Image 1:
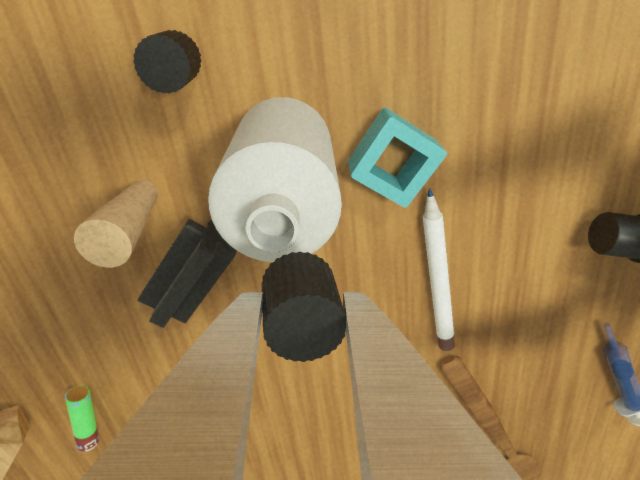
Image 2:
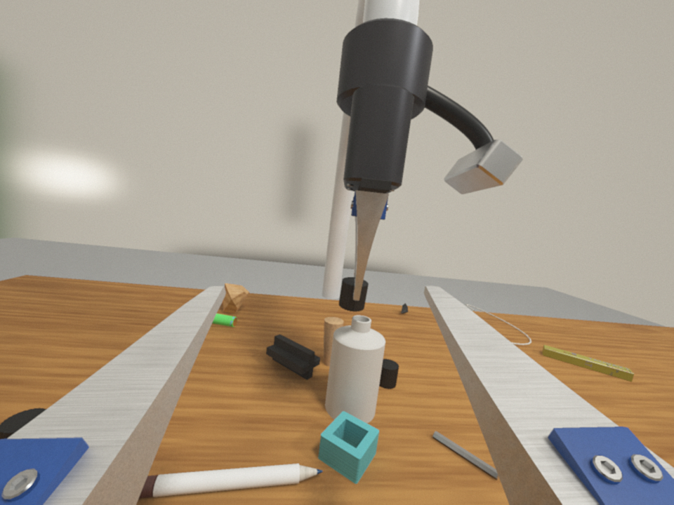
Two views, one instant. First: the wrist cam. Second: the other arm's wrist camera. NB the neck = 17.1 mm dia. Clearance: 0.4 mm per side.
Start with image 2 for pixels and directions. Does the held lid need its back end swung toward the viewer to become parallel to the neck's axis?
No
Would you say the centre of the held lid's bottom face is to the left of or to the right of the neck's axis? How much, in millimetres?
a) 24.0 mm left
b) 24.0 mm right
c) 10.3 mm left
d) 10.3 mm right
c
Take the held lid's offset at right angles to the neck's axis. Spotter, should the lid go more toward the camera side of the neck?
No
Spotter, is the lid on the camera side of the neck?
Yes
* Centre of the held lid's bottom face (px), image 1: x=298, y=283
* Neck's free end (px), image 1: x=272, y=230
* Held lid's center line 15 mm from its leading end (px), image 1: x=303, y=313
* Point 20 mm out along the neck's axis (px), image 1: x=267, y=264
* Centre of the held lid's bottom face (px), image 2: x=351, y=305
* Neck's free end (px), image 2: x=361, y=318
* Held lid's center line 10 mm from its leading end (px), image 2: x=353, y=294
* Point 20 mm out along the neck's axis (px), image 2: x=364, y=297
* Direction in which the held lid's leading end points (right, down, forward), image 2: [-0.14, 0.96, 0.24]
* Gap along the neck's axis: 13.5 mm
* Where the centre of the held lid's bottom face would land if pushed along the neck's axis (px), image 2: x=349, y=320
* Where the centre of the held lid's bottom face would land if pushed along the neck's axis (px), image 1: x=298, y=259
